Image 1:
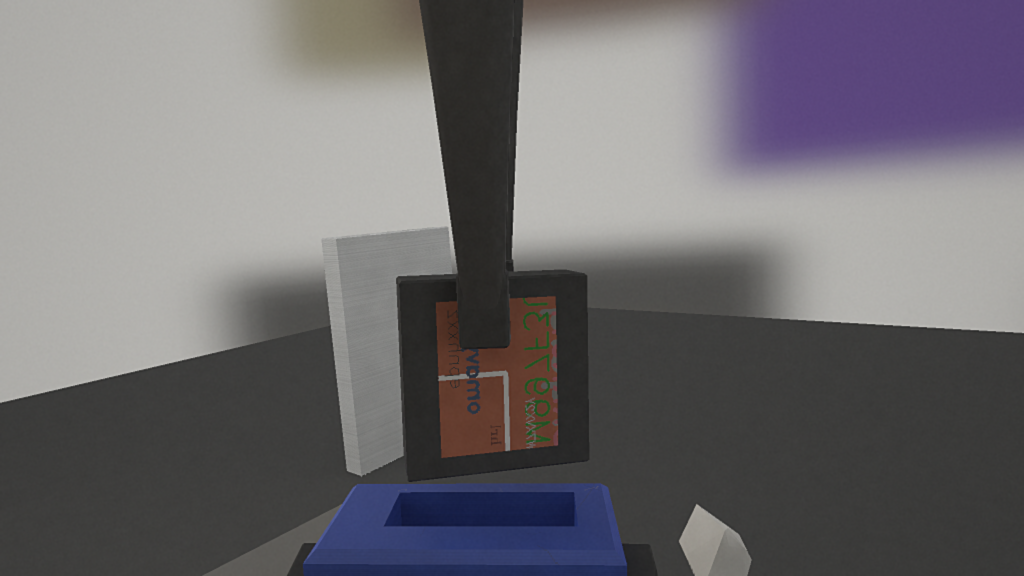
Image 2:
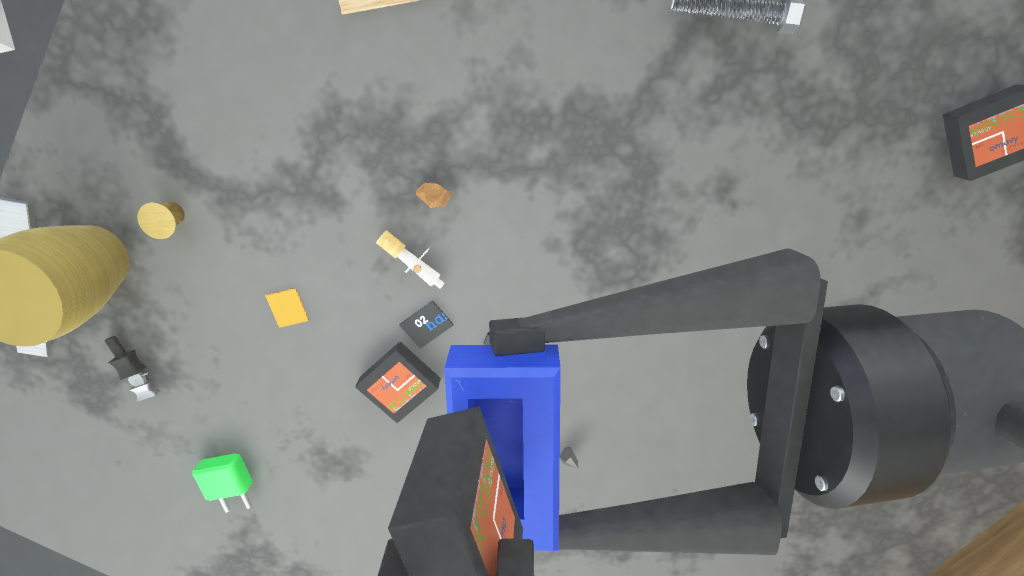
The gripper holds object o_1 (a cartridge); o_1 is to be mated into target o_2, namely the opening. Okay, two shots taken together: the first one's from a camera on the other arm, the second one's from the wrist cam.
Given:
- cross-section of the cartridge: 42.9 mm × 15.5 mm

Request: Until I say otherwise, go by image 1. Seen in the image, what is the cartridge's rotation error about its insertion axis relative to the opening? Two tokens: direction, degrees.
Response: anticlockwise 16
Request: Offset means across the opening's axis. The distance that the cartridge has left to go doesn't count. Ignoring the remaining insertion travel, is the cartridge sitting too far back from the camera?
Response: Yes.
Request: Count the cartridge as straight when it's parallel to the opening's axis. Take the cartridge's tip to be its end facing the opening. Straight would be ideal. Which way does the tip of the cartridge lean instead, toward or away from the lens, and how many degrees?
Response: Toward the lens, 2°
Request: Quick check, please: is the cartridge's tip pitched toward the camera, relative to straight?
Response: Yes
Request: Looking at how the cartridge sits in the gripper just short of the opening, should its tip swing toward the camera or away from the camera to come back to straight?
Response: Its tip should swing 2° away from the camera.
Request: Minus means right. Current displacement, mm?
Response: -3.1 mm
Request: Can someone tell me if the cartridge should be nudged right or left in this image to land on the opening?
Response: It should be nudged left.
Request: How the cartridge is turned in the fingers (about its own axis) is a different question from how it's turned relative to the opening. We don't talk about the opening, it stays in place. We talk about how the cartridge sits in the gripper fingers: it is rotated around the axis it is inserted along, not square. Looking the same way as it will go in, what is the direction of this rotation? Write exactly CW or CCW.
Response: CCW
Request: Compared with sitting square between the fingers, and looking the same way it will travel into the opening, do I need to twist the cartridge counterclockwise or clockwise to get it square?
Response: clockwise
